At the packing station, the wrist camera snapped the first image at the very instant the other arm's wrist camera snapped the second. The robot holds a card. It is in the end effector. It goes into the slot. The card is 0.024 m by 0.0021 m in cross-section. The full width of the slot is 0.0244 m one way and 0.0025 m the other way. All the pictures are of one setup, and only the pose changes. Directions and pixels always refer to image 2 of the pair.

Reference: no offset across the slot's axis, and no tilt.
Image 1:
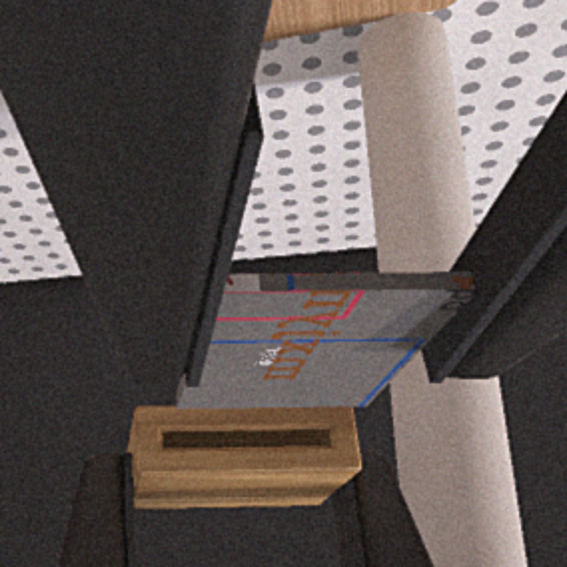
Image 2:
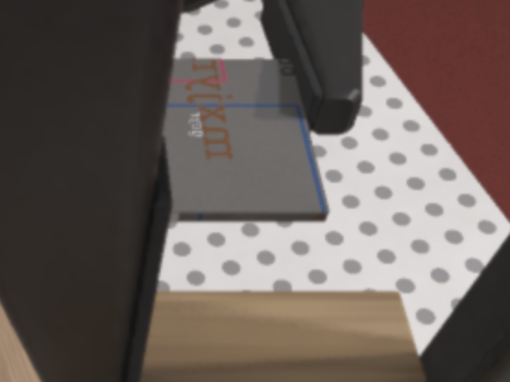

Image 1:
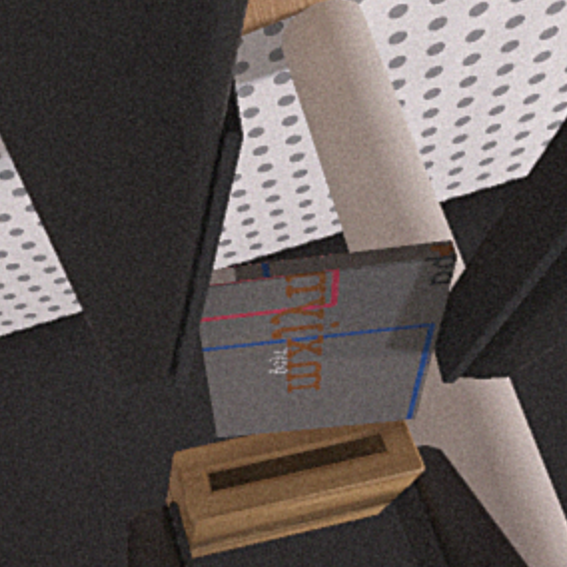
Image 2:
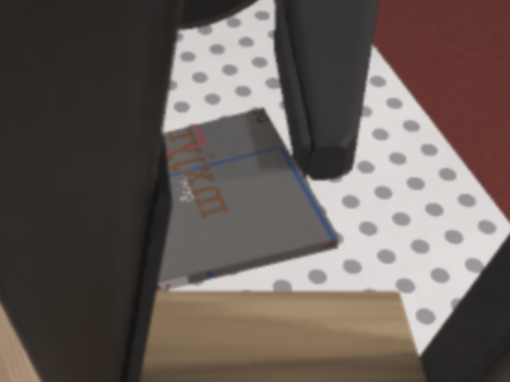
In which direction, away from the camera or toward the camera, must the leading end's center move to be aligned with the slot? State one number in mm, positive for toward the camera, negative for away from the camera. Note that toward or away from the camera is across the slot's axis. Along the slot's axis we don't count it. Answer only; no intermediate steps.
2.1
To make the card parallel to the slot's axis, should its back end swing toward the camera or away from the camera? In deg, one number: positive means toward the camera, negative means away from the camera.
6
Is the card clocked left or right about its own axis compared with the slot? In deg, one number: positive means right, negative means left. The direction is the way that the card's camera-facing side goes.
-11
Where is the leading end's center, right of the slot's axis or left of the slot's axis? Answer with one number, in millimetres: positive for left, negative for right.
-0.2
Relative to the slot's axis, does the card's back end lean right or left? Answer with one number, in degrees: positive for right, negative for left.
-10
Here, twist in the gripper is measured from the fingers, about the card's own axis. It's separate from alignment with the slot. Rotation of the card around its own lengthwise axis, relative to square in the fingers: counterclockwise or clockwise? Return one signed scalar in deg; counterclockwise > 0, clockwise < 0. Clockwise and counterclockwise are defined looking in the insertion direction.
-1
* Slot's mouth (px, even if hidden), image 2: (254, 314)

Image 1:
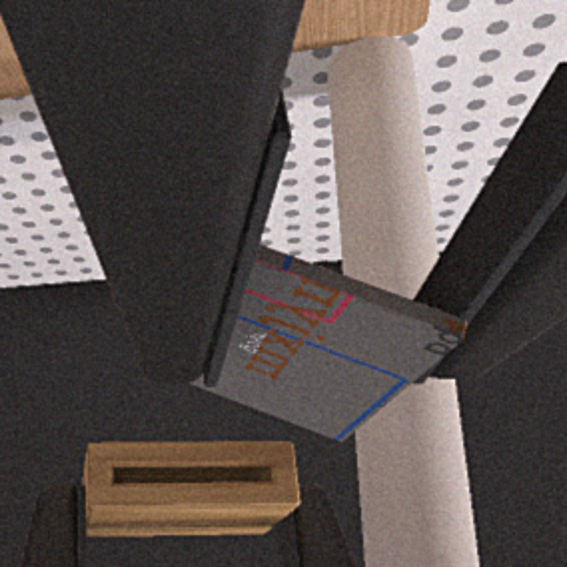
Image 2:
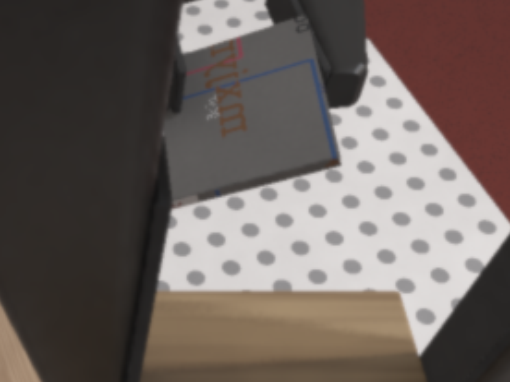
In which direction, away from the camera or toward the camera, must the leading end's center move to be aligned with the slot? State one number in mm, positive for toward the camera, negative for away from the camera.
4.0
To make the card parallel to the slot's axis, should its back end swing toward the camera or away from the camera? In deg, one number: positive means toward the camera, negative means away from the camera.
1
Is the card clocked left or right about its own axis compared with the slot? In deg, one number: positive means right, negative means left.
-22
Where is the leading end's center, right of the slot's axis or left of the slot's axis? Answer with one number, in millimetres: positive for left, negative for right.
-2.7
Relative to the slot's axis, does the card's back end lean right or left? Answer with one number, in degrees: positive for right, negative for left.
2
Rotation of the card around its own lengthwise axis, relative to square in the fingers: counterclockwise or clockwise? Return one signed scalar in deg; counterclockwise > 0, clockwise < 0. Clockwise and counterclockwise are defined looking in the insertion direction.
-22
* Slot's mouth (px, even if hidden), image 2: (254, 314)

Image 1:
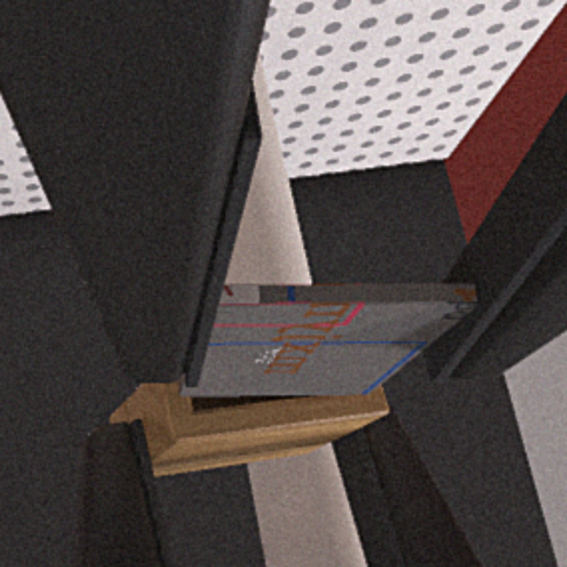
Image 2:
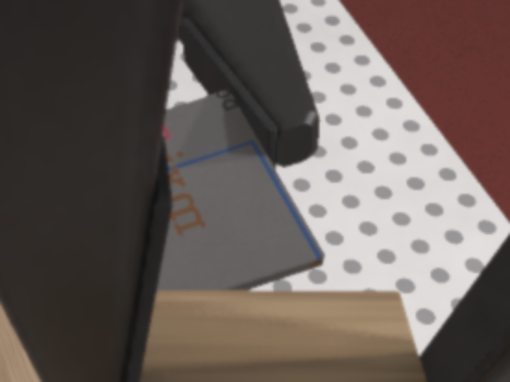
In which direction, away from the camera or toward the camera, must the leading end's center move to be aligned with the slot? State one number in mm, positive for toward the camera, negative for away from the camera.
-1.2
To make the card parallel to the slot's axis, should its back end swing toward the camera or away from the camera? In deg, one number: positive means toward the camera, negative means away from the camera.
-5
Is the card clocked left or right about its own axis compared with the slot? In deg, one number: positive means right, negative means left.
-10
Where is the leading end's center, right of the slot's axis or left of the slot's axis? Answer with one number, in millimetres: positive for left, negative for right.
2.2
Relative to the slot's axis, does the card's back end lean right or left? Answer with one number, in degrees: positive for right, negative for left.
-14
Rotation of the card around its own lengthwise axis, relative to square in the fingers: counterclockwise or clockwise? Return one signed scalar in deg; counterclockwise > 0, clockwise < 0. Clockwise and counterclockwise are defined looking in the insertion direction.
-1
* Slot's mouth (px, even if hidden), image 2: (254, 314)

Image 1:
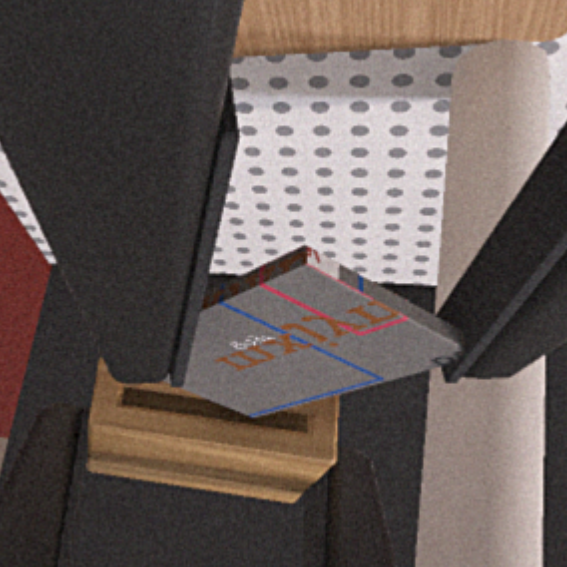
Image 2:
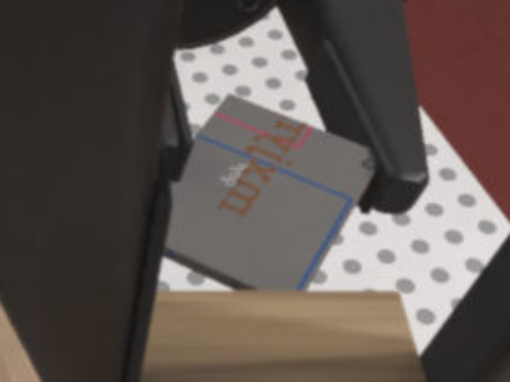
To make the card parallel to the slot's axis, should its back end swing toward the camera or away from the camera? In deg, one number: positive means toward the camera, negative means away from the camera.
10
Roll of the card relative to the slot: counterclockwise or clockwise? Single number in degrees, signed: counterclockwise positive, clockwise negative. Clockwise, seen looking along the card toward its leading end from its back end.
0
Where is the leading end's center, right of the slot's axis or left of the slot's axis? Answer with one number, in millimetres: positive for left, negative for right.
5.1
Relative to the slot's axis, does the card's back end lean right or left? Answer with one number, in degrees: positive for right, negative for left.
31
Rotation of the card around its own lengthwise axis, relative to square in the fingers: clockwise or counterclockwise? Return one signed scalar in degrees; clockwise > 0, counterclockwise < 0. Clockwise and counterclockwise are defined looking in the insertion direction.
12
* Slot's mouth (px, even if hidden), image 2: (254, 314)
